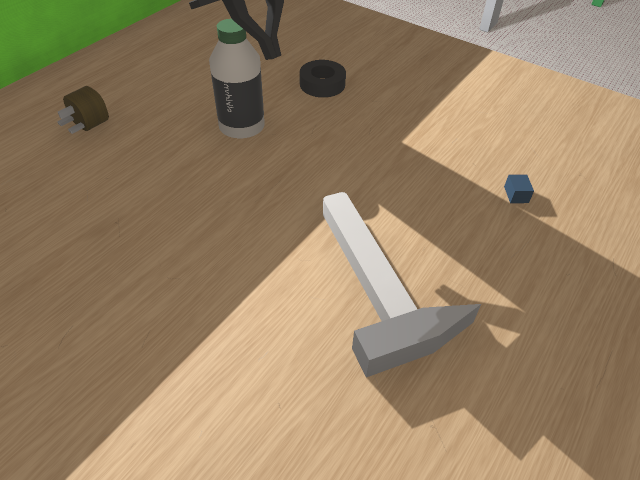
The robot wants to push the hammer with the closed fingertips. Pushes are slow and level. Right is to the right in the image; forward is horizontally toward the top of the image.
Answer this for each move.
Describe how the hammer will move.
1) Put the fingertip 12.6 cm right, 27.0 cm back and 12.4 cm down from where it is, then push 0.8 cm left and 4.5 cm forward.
It slides along with almost no turn.
